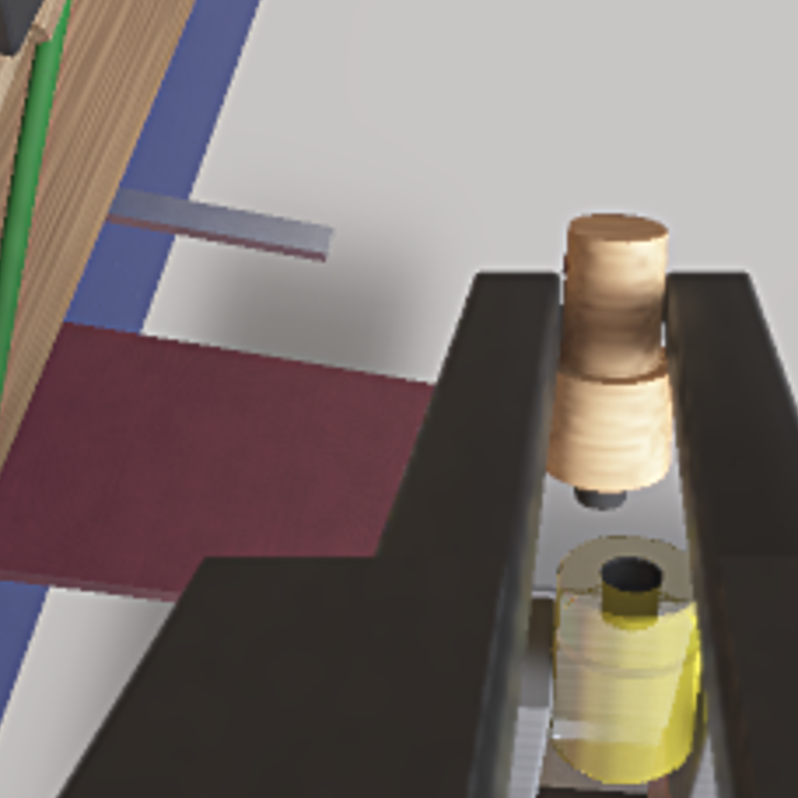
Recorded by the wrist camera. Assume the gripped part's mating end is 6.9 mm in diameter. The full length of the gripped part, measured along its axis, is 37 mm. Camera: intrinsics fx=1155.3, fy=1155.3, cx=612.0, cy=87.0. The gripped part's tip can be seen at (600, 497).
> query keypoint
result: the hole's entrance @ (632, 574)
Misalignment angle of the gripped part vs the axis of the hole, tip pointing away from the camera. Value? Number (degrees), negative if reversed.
0
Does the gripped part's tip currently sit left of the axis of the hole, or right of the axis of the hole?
Left
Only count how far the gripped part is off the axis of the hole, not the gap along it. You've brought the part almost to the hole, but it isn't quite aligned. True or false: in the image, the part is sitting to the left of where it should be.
True
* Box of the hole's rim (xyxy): [603, 557, 661, 591]
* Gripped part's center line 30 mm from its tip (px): (614, 278)
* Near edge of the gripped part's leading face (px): (599, 510)
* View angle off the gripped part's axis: 61 degrees
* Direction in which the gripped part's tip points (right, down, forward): [-0.06, 0.98, 0.16]
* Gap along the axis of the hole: 9.8 mm
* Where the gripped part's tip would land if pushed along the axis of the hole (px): (595, 566)
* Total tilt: 1 degree
